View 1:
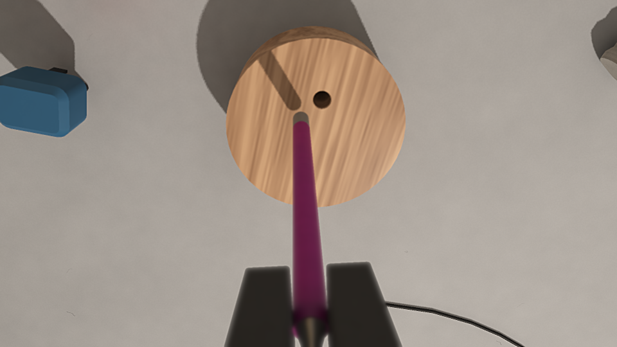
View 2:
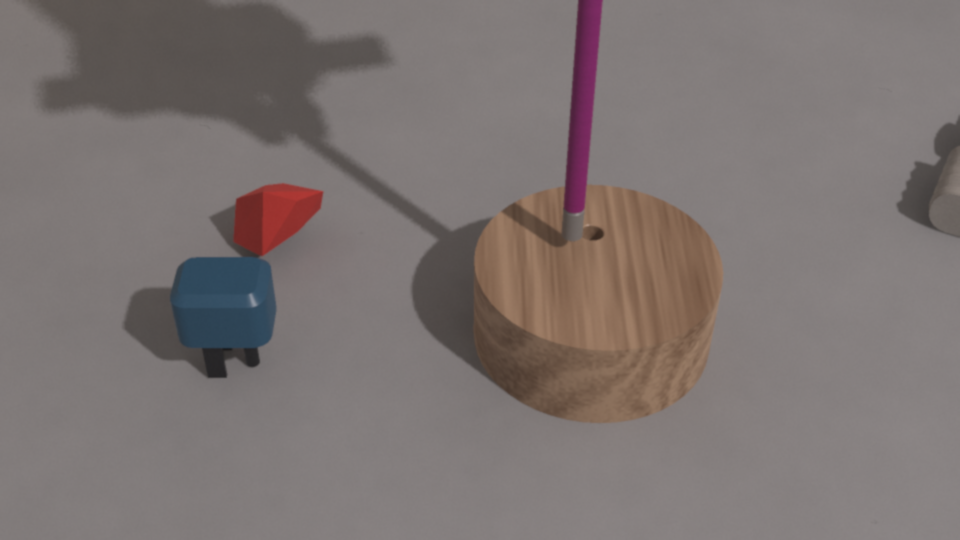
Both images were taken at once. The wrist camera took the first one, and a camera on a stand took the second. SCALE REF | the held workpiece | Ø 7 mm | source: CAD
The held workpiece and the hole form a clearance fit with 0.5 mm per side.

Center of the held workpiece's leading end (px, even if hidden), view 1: [300, 118]
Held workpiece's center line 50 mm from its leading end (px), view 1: [303, 169]
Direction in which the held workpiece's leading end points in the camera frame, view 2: [-0.01, 0.74, 0.67]
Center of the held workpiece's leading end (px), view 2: [571, 236]
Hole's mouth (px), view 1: [321, 99]
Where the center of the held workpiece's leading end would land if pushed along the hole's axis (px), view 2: [570, 249]
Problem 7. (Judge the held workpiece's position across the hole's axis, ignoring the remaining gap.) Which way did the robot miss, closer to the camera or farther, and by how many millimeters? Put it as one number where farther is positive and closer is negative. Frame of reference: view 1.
+5.5 mm
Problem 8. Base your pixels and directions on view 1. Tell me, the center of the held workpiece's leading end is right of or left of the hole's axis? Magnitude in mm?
Left, 10.3 mm
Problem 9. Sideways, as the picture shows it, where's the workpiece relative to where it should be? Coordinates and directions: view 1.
Too far left
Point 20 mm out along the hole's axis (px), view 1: [324, 114]
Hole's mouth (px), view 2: [592, 232]
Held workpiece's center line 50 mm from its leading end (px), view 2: [581, 111]
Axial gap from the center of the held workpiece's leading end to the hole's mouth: 5.4 mm
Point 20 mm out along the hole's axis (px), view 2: [596, 186]
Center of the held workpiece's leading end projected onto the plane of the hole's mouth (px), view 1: [300, 114]
